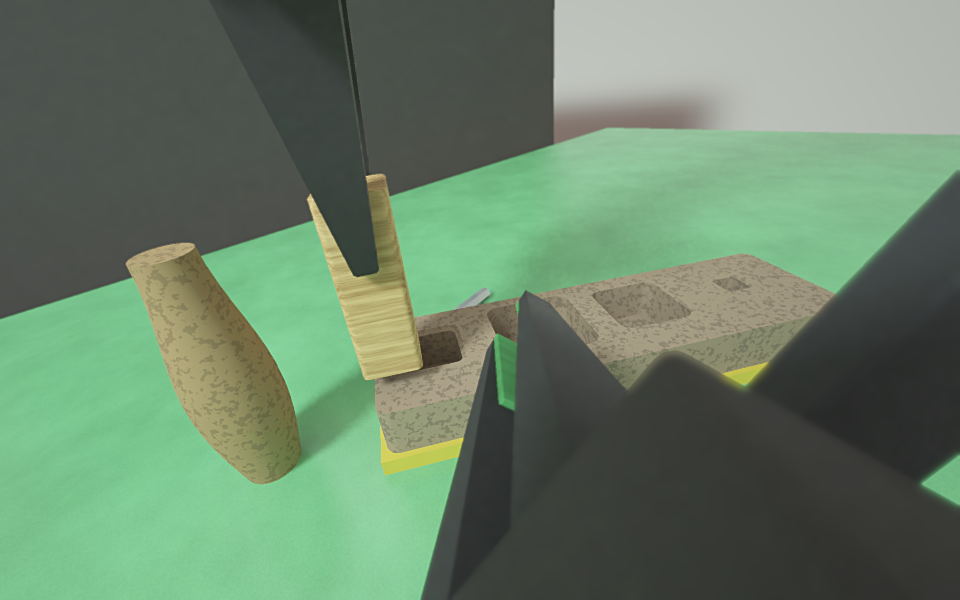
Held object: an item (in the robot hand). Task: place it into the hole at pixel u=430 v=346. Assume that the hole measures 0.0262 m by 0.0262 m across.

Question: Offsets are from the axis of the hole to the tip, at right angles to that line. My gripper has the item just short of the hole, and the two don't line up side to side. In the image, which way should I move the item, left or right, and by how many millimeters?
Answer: Right, 17.1 mm

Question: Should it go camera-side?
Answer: No.

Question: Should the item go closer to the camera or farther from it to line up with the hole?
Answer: Farther

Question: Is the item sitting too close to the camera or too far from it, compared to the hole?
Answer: Too close
